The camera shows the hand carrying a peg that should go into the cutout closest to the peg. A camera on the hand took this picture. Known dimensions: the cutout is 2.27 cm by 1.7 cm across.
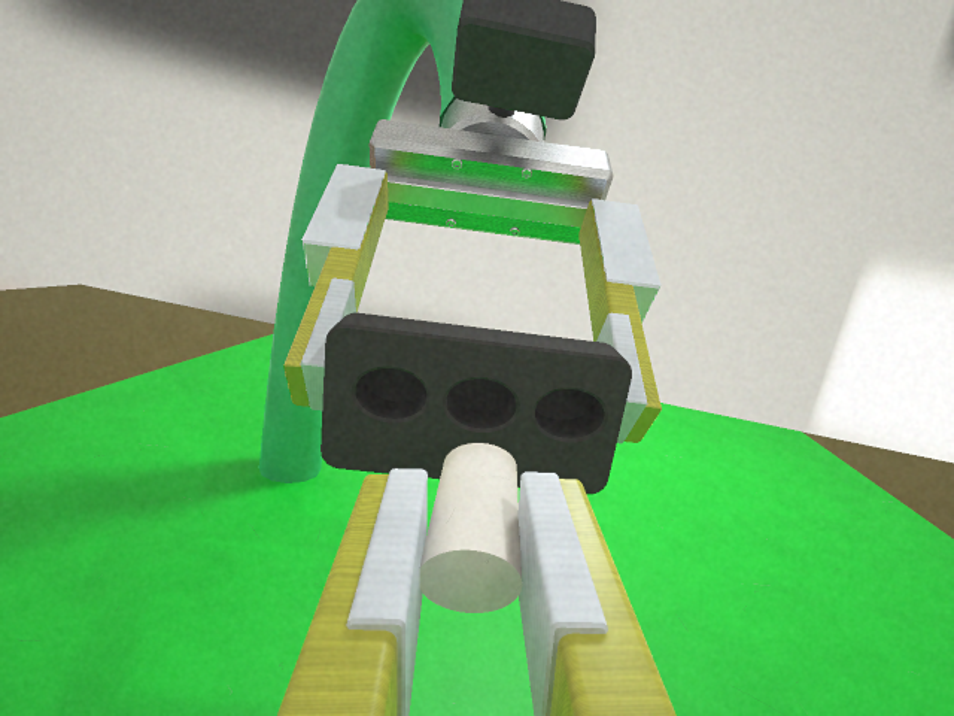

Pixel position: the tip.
[480, 466]

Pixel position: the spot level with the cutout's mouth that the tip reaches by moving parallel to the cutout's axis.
[478, 425]

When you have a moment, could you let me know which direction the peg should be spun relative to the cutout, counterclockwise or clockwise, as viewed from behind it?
Clockwise

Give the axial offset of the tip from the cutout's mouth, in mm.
26.6 mm

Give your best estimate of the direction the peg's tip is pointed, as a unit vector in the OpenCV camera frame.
[0.05, -0.28, 0.96]

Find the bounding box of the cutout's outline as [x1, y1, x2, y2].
[445, 380, 516, 429]

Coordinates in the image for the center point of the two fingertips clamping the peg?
[472, 519]

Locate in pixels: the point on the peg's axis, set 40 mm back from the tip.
[471, 564]

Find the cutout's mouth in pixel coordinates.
[481, 405]

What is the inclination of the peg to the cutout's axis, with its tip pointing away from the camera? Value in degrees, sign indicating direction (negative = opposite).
1

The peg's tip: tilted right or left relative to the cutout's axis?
Right

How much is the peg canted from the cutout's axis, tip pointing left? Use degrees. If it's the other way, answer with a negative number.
-4

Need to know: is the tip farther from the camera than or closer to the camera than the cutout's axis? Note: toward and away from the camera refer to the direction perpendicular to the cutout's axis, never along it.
Farther

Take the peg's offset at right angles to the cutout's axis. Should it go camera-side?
Yes.
